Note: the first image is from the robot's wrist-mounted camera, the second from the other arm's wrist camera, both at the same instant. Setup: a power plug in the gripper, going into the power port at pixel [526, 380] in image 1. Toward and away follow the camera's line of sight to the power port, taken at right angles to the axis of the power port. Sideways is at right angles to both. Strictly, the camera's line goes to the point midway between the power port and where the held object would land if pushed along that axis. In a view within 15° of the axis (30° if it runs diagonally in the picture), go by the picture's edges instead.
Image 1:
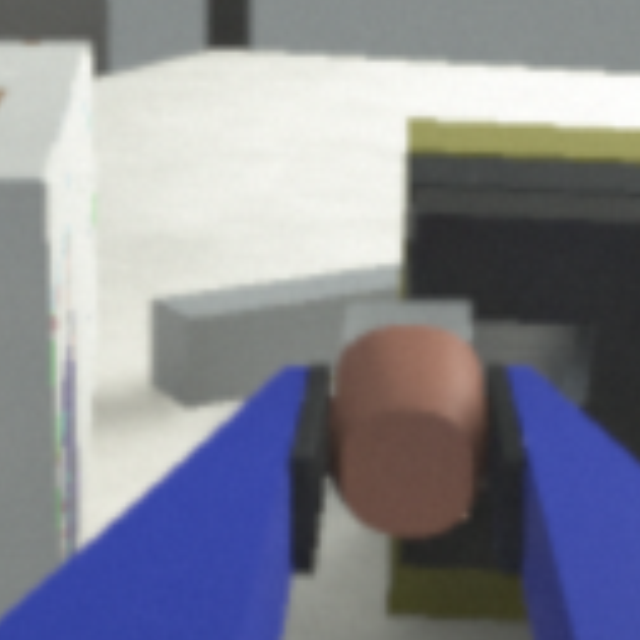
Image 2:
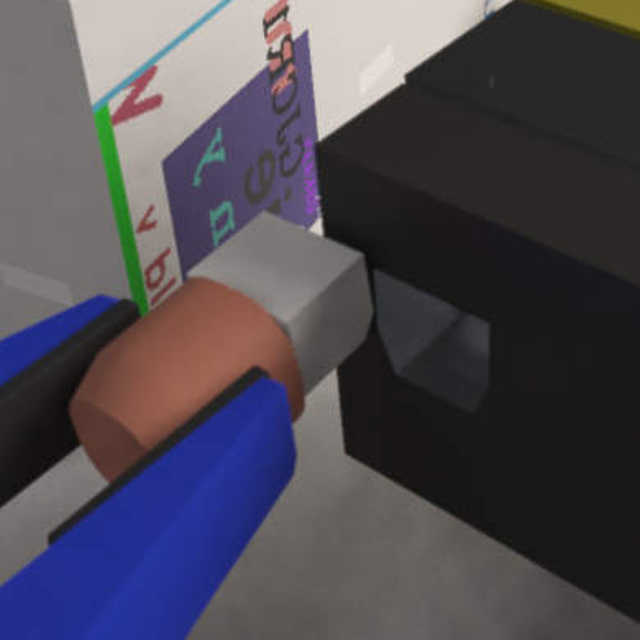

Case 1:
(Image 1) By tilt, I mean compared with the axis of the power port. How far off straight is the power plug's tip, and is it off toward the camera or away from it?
4°, toward the camera
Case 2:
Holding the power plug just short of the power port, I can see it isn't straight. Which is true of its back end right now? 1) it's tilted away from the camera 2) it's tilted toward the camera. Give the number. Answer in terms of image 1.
1
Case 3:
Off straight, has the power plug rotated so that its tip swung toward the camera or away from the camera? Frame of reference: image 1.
Toward the camera
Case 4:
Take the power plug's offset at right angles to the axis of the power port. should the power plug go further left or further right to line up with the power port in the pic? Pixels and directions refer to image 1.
further right
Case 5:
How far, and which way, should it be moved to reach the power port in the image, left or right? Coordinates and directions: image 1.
15.1 mm right
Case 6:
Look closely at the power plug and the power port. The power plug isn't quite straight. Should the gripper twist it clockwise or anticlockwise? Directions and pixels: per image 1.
clockwise
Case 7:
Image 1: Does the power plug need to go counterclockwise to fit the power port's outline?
No
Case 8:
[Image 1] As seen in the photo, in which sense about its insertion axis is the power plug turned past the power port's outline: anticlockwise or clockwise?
anticlockwise
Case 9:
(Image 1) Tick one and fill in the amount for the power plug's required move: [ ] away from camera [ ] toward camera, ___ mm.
Away from camera, 5.9 mm
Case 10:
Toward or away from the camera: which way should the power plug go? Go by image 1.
Away from the camera
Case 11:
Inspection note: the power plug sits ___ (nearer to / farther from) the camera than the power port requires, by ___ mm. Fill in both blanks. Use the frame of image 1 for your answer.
Nearer to, 5.9 mm
